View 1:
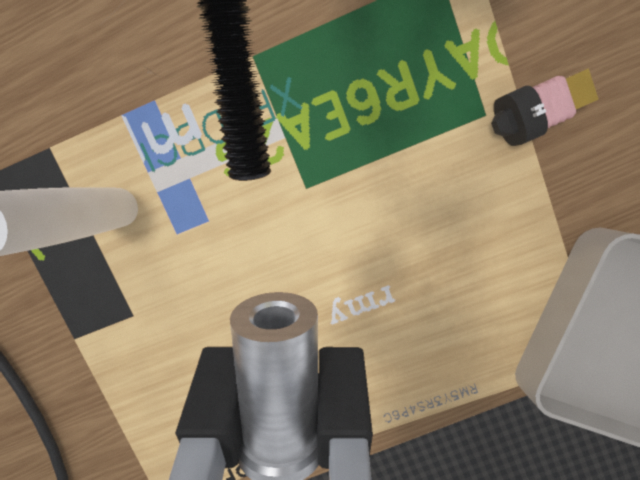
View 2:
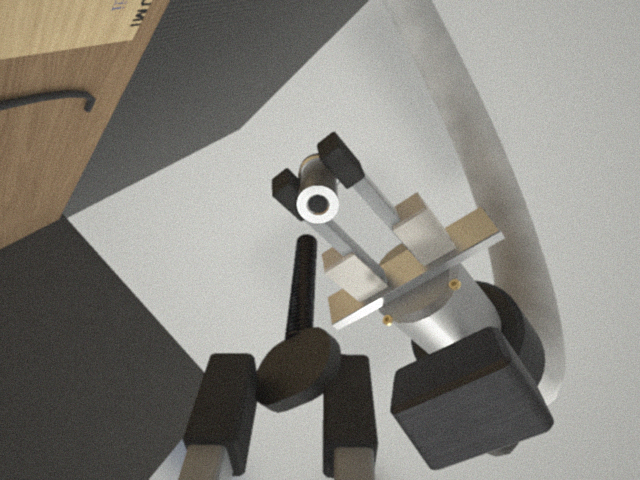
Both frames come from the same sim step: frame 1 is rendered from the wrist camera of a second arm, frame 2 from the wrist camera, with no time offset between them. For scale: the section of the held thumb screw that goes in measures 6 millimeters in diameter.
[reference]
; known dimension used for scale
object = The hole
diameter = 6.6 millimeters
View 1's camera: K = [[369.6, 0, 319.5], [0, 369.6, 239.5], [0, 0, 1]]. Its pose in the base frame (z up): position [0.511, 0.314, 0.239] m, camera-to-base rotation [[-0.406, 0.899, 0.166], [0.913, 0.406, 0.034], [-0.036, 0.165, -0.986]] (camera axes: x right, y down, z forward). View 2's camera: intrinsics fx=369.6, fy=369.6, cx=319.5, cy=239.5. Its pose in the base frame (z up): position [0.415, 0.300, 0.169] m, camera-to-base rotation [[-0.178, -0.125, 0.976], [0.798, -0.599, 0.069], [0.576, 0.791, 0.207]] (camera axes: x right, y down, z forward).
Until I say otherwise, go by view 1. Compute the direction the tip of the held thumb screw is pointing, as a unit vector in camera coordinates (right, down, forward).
[0.07, 0.89, 0.45]
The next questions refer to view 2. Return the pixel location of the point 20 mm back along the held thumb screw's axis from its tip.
(302, 294)
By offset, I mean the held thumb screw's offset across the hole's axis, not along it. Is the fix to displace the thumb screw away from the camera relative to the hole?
No
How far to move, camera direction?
0.9 mm toward the camera.
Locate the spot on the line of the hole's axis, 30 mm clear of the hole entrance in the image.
(314, 256)
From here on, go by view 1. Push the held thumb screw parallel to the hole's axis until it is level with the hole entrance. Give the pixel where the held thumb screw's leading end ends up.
(260, 310)
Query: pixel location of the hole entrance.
(274, 314)
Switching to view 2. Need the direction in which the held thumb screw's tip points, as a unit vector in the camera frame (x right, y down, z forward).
[0.02, -0.61, 0.79]
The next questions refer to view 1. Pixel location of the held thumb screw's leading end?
(250, 174)
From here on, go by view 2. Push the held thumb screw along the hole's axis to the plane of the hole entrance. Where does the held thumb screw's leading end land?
(310, 206)
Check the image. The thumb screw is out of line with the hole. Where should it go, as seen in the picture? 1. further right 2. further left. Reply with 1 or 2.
1
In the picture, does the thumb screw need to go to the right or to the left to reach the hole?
It needs to go to the right.
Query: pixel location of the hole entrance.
(317, 205)
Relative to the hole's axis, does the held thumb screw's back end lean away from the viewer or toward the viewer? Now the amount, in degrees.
Away, 6°
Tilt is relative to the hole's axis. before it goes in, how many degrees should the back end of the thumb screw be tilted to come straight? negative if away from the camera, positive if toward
+6°
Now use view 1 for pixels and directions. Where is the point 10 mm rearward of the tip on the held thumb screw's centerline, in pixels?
(237, 95)
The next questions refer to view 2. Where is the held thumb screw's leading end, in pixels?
(307, 241)
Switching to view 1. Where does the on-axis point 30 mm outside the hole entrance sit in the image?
(262, 110)
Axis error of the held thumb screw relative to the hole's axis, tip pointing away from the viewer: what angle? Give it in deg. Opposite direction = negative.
+4
